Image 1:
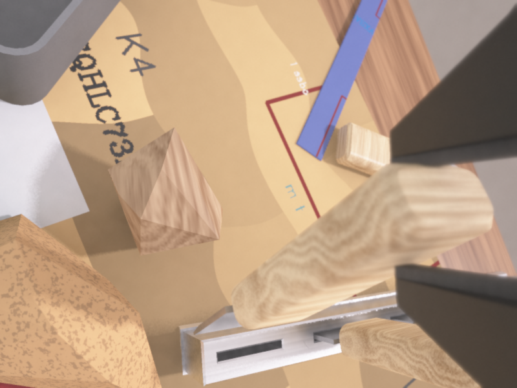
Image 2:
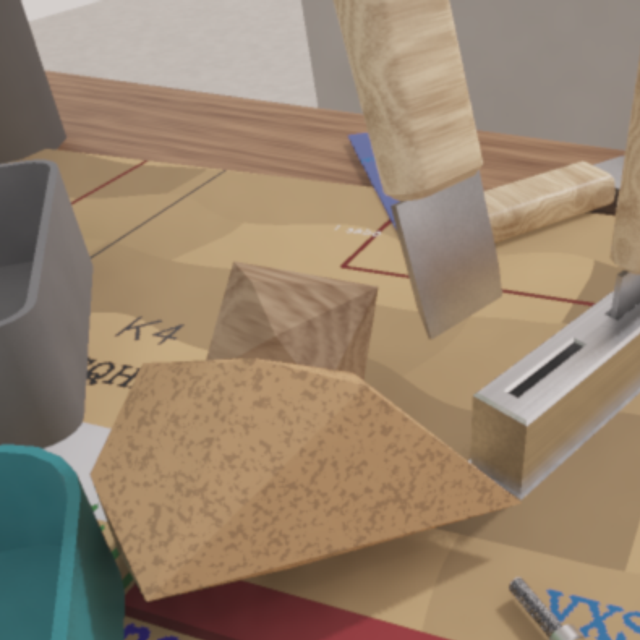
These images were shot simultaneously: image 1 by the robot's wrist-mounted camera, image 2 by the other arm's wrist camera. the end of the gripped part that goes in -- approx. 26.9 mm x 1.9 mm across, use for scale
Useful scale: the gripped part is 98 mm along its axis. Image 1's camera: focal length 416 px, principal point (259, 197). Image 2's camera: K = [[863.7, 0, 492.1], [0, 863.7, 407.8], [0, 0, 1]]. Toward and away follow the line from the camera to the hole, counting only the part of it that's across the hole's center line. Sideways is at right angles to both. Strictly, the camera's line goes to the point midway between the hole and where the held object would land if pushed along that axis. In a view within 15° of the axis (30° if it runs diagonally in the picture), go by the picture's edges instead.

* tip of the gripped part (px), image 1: (228, 327)
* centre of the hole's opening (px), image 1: (251, 350)
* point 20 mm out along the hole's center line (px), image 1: (276, 361)
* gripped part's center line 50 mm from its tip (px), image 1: (300, 283)
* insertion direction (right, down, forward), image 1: [-0.45, 0.14, 0.88]
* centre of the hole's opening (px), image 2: (546, 366)
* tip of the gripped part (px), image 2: (467, 317)
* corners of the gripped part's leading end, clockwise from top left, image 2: (428, 339), (499, 296), (502, 296), (431, 339)
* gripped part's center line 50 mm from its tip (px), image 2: (415, 97)
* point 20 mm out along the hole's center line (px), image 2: (554, 300)
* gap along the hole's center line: 16.7 mm
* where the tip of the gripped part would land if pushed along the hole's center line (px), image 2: (465, 372)
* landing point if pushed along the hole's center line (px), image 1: (212, 321)
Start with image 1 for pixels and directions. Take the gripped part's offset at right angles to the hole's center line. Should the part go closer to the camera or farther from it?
Farther
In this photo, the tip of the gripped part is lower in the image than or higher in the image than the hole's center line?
higher
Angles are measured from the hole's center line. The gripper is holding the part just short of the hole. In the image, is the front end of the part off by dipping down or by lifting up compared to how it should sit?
down
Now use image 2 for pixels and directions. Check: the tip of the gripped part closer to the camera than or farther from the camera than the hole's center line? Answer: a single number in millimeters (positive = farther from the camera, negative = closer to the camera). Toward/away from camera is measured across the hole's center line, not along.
-4.5
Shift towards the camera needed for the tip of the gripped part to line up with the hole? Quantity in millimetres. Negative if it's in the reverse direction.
-4.5
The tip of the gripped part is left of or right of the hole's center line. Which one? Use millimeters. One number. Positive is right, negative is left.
-20.2
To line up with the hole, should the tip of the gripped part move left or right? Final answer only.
right
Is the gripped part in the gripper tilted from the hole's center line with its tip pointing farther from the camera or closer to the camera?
closer
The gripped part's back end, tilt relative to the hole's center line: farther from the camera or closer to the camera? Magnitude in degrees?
farther, 13°
